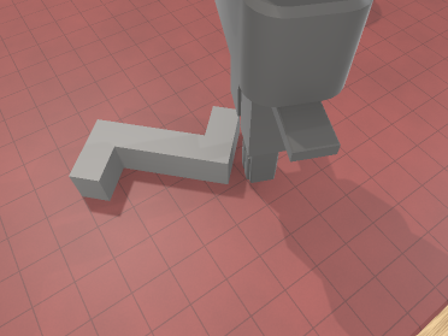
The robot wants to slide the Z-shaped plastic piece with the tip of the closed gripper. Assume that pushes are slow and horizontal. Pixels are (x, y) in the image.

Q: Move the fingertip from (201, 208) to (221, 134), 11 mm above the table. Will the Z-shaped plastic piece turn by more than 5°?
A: Yes
